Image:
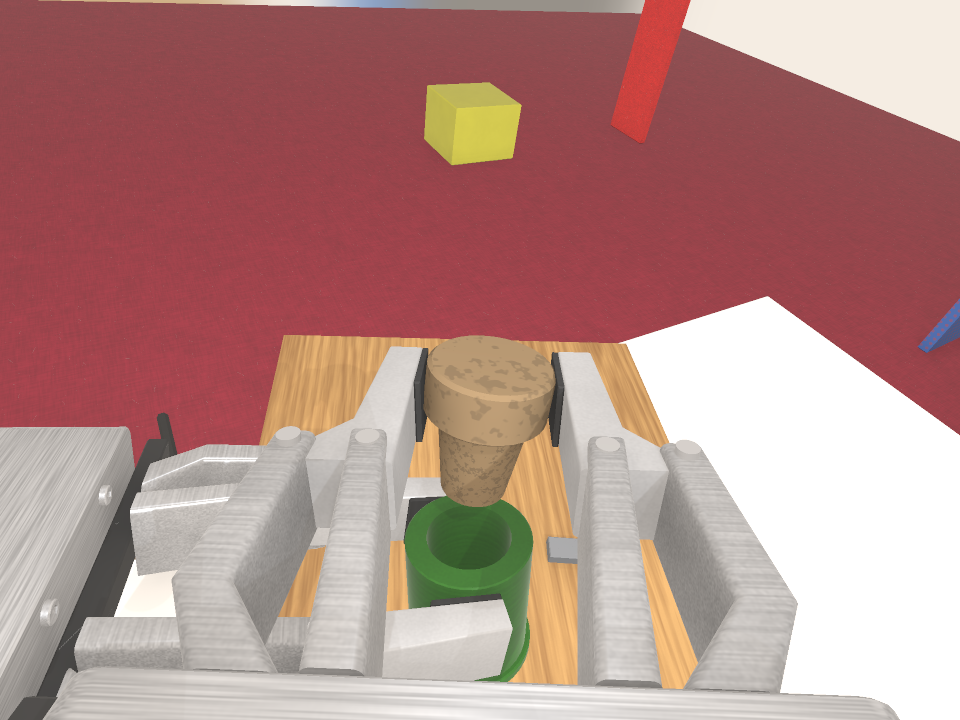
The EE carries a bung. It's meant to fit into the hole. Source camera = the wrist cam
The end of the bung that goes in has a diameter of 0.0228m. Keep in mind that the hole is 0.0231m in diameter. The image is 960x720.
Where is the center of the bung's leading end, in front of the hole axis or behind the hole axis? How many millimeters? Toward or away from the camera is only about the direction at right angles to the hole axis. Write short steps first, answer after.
Tip at (473, 484), hole at (469, 535)
Gap along the axis ≈ 11.0 mm
Pushed straight in, it lands at (472, 514)
Its miss has a component of 21.4 px away from the viewer
Scale that way ≈ 2.64 px/mm
Offset = 21.4 / 2.64 = 8.1 mm
=> Behind, 8.1 mm
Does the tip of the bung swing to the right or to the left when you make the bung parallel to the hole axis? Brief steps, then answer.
Tip at (473, 484)
30 mm back along its center line: (488, 391)
If it were straight, that would be at (474, 391)
The difference has a component of 13.4 px to the right
At about 3.99 px/mm, that's 13.4 / 3.99 = 3.4 mm
Its rear end leans asin(3.4 / 30) = 7° that way, so its tip points to the left
=> Right
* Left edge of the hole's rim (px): (426, 534)
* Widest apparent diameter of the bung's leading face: 65 px
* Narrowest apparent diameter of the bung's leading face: 43 px
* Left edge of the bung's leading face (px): (440, 480)
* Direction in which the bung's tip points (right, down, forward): [-0.13, 0.88, 0.46]
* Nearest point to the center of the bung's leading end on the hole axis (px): (469, 504)
